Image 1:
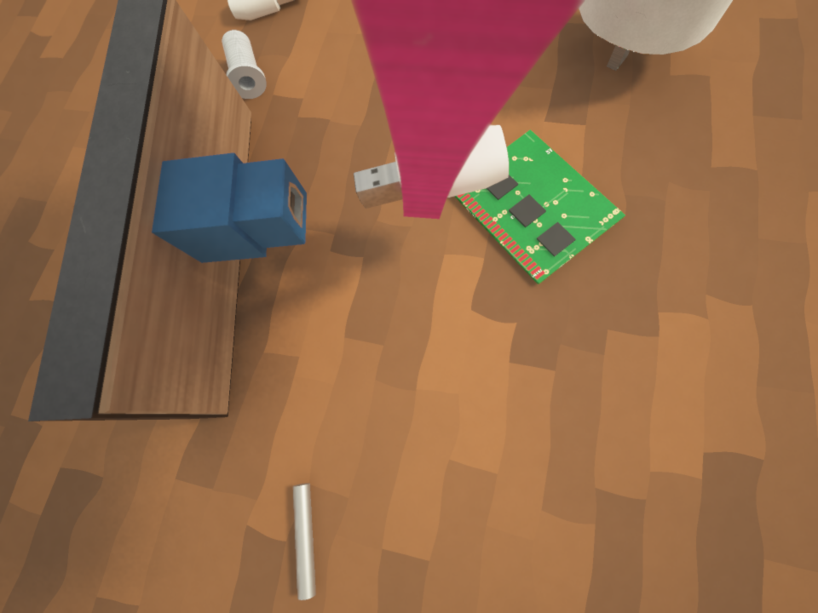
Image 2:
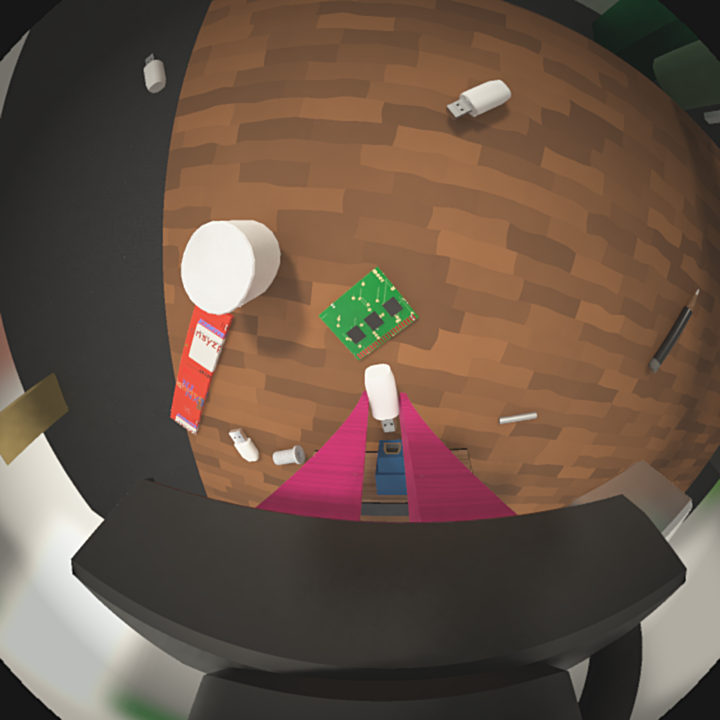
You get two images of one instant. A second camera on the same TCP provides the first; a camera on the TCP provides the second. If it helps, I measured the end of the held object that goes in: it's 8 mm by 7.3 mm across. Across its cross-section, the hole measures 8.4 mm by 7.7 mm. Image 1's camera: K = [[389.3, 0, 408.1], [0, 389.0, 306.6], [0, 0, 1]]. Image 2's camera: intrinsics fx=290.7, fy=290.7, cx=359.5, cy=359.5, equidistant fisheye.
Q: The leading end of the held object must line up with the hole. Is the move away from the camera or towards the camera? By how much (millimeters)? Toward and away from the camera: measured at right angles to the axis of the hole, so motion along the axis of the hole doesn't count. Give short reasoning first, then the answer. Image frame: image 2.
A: Image 2: tip at x=389, y=427, hole at x=392, y=448
Image 1: tip at x=358, y=189, hole at x=295, y=203
Let g be the gap along the axis, d the offset away from image 2's camera, and s the offset to the right in image 2
s ≈ -0.8 mm
In image 2 it looks 11.9 mm out along the axis: 0.73 g + 0.68 d = 11.9
In image 1 it looks 16.8 mm out along the axis: 0.94 g + 0.3 d - 0.16 s = 16.8
Solving: g = 18.5 mm, d = -2.3 mm
So: 2.3 mm away
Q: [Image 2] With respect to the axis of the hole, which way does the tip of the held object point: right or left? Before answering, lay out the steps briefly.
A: Tip at x=389, y=427
30 mm back along its center line: x=380, y=384
If it were straight, that would be at x=386, y=381
The difference has a component of 6.3 px left
At about 1.99 px/mm, that's 6.3 / 1.99 = 3.2 mm
Its tail end leans asin(3.2 / 30) = 6° that way, so its tip points right
So: right
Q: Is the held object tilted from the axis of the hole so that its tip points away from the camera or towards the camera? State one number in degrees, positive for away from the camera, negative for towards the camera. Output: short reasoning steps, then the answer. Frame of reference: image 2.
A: Tip at x=389, y=427
30 mm back along its center line: x=380, y=384
If it were straight, that would be at x=386, y=381
The difference has a component of 2.7 px towards the camera
At about 1.0 px/mm, that's 2.7 / 1.0 = 2.7 mm
Its tail end leans asin(2.7 / 30) = 5° that way, so its tip points away from the camera
So: +5
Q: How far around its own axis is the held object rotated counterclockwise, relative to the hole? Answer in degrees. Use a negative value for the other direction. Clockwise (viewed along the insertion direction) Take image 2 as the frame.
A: +4
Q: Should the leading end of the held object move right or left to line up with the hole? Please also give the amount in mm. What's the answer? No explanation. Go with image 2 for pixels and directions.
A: 0.8 mm right
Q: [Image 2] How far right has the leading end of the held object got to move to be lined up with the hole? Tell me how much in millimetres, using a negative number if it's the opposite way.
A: +0.8
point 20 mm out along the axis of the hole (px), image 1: x=366, y=196
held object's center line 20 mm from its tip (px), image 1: x=431, y=170
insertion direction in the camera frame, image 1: [-0.99, 0.07, 0.10]
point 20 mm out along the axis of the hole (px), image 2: x=390, y=422
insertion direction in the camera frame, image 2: [0.10, 0.90, 0.43]
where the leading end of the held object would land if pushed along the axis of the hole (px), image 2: x=391, y=451
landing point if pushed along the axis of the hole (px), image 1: x=292, y=196
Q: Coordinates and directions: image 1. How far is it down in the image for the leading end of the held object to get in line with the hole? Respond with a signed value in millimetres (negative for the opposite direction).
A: +1.9
